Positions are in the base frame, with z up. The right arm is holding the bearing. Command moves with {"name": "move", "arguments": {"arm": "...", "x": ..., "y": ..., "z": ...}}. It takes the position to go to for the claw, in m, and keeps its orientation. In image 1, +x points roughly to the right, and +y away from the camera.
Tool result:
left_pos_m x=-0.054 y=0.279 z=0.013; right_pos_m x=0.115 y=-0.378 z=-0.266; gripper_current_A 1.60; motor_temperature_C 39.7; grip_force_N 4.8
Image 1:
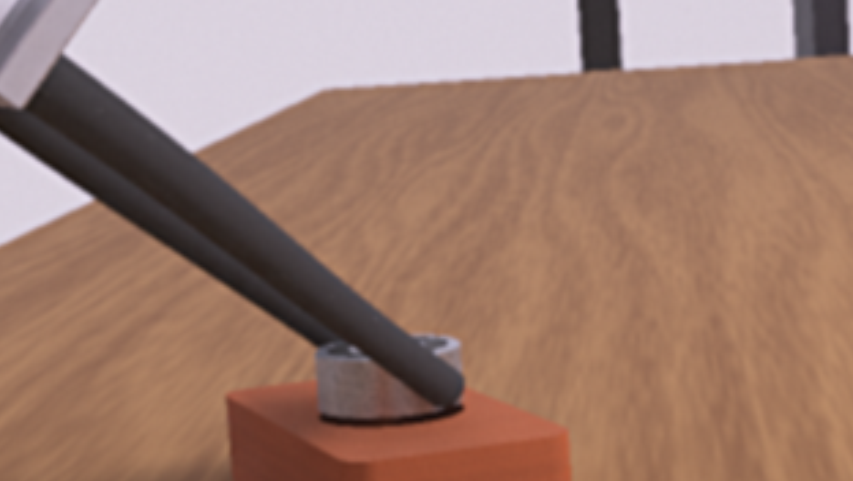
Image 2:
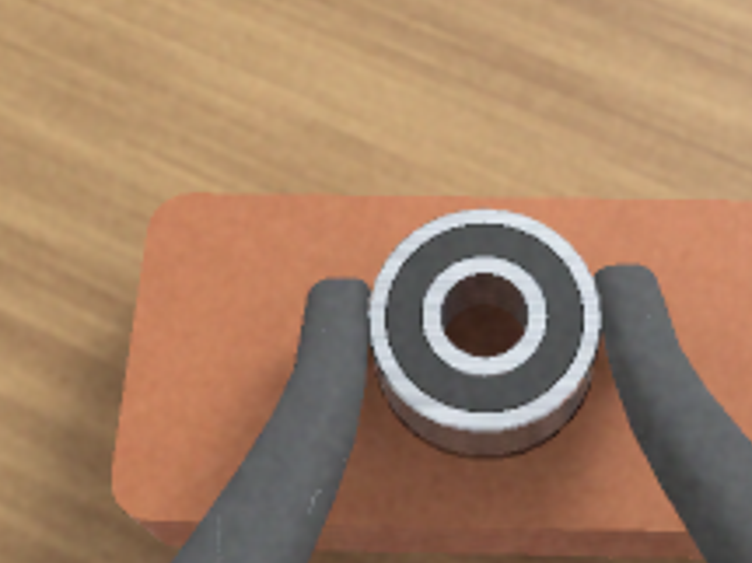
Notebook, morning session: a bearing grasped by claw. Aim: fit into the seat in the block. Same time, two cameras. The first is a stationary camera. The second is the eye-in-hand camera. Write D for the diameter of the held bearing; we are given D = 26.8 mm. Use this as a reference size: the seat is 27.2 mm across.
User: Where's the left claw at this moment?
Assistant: x=-0.054 y=0.279 z=0.013
